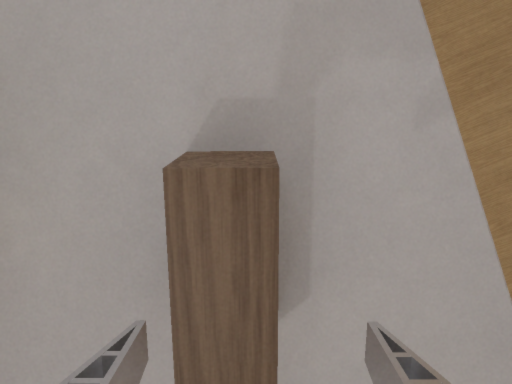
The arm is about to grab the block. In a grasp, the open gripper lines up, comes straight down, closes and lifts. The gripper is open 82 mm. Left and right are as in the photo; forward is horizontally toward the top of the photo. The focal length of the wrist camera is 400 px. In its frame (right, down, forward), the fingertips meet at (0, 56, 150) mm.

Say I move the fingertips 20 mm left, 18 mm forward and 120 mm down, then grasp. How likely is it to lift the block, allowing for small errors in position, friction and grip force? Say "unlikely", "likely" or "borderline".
likely

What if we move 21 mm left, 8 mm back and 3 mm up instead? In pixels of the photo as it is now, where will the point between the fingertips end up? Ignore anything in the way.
(199, 364)
